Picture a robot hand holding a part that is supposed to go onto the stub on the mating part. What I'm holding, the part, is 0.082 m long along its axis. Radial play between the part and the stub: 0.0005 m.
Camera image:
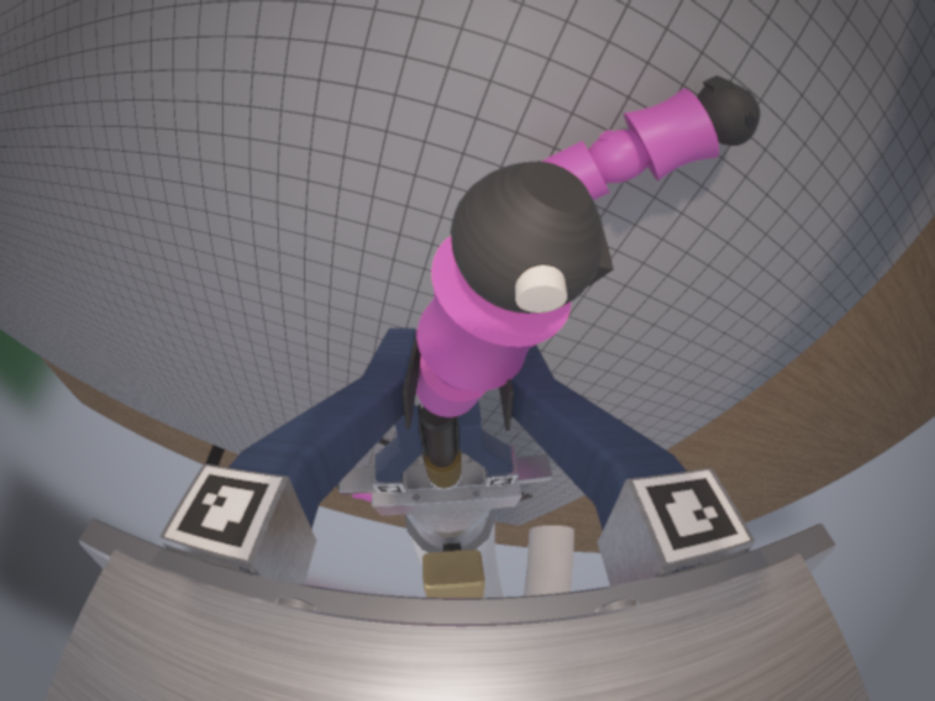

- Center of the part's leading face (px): [447, 385]
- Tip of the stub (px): [437, 413]
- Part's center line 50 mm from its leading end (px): [491, 304]
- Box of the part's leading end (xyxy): [414, 355, 478, 417]
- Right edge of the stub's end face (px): [451, 412]
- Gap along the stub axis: 19.7 mm
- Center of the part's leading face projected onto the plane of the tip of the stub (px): [448, 413]

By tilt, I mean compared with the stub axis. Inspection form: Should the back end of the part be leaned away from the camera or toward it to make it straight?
The back end should be leaned 13° away from the camera.

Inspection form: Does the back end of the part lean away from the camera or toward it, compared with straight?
The back end leans 13° toward the camera.

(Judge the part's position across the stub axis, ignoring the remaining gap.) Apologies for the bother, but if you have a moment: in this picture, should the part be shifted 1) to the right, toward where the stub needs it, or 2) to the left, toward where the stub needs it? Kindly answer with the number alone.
2

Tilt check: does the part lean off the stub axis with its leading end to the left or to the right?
Left

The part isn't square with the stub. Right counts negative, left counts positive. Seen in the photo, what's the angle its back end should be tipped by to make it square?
10°
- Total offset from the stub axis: 4.2 mm
